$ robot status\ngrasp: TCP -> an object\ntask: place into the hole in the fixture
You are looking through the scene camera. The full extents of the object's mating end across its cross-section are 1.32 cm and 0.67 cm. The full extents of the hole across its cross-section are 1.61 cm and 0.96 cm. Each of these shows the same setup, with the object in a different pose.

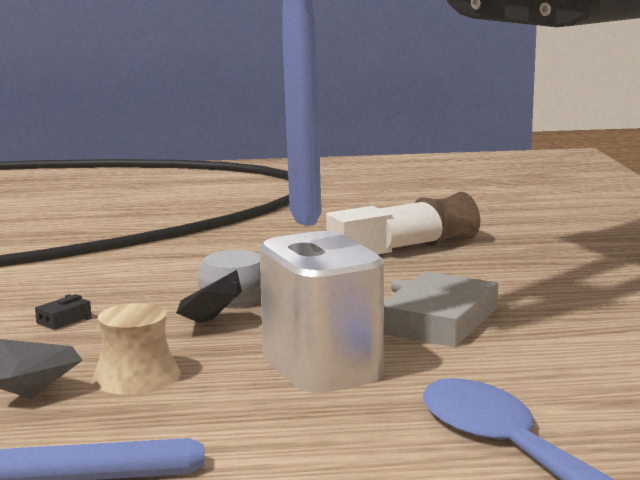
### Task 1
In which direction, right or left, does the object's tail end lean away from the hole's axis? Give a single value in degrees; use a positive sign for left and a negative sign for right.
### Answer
1
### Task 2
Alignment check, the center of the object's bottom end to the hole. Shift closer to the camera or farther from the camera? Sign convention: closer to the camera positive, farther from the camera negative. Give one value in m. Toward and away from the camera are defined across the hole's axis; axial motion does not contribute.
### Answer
0.0019
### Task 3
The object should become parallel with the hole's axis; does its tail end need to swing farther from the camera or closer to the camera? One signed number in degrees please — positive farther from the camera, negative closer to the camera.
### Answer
-2
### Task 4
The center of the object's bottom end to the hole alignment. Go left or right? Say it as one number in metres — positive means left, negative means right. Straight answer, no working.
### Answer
-0.0001
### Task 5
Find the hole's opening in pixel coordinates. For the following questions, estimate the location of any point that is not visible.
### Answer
[306, 249]

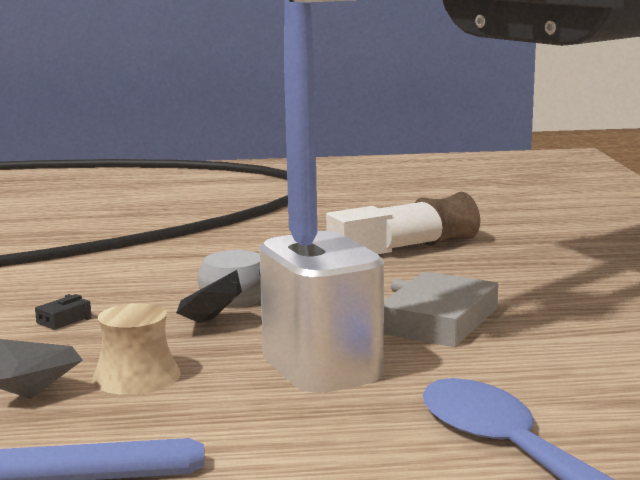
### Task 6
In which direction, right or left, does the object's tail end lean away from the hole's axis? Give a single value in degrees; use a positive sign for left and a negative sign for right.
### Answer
0
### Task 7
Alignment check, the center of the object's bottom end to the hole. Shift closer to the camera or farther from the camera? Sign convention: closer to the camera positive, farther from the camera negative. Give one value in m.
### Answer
-0.0006
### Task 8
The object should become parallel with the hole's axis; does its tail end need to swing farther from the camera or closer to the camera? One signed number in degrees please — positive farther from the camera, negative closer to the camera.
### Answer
0
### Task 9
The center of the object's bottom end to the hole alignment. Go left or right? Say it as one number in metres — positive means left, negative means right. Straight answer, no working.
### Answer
-0.0011
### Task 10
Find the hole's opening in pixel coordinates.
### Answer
[306, 249]

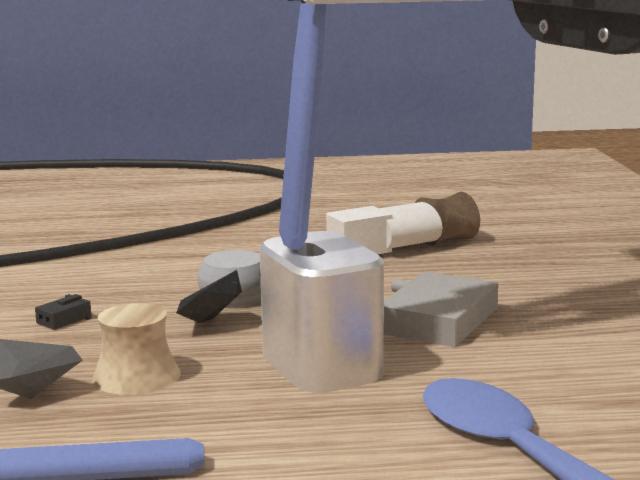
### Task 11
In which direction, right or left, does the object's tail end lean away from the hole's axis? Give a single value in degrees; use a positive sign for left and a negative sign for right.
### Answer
-6
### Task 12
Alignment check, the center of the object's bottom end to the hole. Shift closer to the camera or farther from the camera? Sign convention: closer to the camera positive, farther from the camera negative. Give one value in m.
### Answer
-0.0021
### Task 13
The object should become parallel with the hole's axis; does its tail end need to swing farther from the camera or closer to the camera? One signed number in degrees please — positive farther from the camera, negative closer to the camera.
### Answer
-3
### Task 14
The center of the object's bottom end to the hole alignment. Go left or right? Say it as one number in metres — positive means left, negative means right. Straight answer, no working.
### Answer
-0.0048
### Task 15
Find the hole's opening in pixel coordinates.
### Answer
[306, 249]

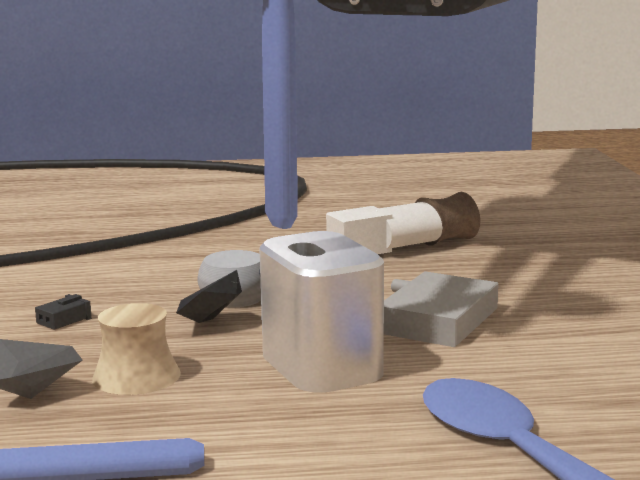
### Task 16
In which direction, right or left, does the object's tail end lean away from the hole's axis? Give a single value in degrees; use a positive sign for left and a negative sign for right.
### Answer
-1
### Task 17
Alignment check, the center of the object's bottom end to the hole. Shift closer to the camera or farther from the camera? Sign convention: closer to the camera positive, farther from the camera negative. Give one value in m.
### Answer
-0.0034
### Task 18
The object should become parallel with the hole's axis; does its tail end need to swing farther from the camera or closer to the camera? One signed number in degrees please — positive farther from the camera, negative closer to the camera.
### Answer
-1
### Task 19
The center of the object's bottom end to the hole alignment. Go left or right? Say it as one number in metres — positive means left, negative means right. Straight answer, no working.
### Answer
-0.0080
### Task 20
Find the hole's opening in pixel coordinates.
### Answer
[306, 249]

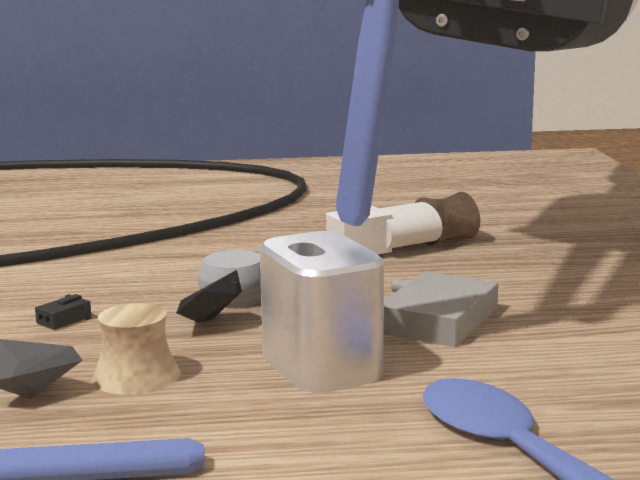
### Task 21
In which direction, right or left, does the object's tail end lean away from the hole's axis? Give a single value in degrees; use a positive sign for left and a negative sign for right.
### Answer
-8
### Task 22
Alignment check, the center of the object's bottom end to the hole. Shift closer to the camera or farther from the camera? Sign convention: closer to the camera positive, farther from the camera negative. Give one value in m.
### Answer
0.0079
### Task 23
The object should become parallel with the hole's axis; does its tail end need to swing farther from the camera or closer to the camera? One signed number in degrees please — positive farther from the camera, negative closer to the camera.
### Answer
-1
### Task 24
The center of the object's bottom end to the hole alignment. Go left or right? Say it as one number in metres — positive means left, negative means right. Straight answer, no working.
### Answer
0.0147
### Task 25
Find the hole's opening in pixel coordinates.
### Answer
[306, 249]

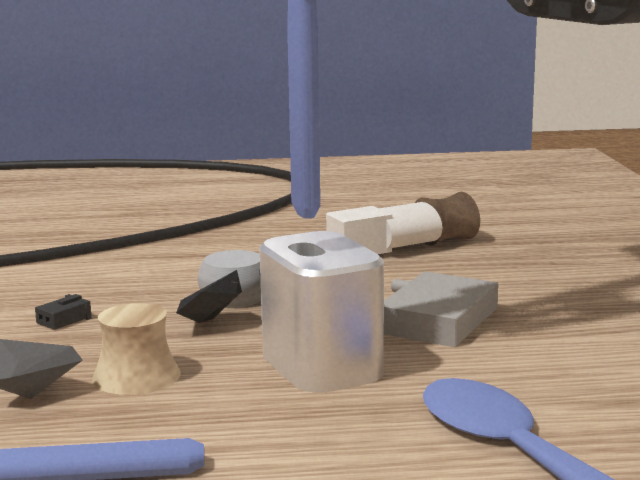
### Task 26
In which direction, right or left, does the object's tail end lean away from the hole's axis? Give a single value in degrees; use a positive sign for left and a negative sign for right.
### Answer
0
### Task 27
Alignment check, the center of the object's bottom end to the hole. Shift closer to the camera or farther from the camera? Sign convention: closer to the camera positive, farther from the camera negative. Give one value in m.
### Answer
0.0000
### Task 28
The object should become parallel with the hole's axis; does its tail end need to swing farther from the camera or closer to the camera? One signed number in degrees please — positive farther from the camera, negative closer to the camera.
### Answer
0
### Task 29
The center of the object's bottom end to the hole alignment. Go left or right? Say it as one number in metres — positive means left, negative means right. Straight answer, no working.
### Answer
0.0000
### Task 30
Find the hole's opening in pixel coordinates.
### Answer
[306, 249]

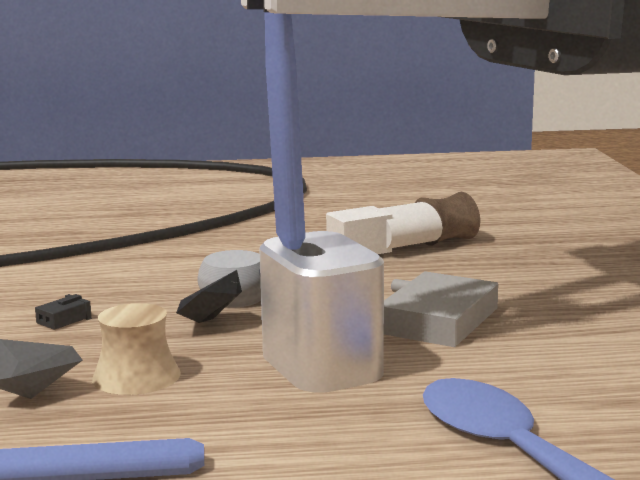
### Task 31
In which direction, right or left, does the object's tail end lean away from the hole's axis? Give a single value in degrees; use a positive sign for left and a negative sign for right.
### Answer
2
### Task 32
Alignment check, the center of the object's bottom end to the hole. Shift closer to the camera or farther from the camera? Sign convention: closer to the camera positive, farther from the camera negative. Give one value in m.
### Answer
0.0031
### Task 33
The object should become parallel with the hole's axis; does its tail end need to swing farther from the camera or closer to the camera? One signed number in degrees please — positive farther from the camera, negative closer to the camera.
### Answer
3
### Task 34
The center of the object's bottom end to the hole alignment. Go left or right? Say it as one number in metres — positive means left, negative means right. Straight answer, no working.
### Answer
-0.0050
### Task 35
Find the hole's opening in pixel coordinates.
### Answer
[306, 249]

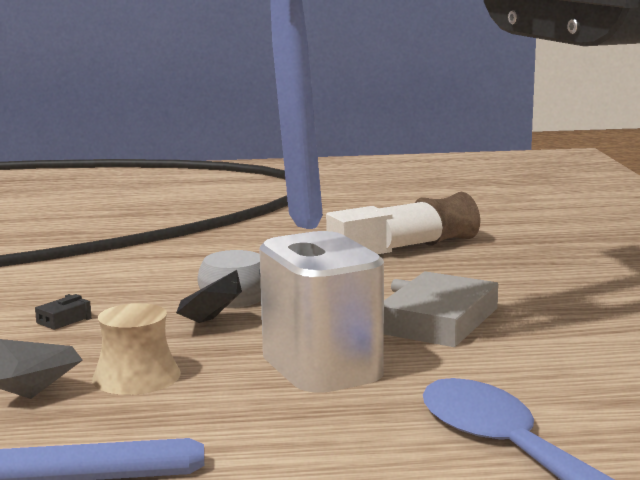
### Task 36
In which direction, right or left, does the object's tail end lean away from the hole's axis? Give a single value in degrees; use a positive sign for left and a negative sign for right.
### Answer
4
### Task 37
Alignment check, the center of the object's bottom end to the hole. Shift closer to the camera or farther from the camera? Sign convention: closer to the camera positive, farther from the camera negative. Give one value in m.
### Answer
-0.0005
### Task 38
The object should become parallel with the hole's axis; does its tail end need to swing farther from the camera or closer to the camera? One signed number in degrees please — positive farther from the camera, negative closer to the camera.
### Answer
1
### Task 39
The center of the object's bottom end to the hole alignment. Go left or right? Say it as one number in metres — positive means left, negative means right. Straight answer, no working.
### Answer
0.0002
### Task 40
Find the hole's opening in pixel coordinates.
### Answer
[306, 249]
